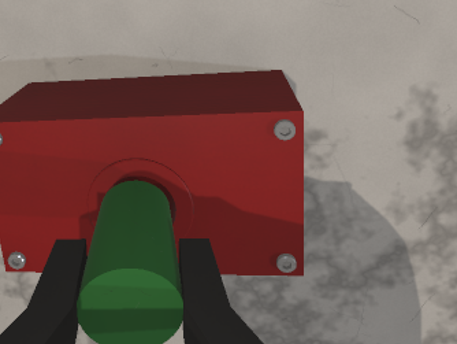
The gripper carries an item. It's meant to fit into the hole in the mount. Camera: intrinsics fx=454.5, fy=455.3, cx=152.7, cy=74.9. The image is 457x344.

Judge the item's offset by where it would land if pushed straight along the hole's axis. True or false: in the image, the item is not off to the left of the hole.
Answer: False
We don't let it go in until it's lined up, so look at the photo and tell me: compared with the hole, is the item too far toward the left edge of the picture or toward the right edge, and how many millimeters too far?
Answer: Toward the left edge, 1 mm
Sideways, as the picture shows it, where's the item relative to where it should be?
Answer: Too far left
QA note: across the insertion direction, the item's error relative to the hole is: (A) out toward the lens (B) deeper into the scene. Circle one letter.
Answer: A
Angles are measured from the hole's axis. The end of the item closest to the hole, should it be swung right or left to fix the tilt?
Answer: It should be swung right.
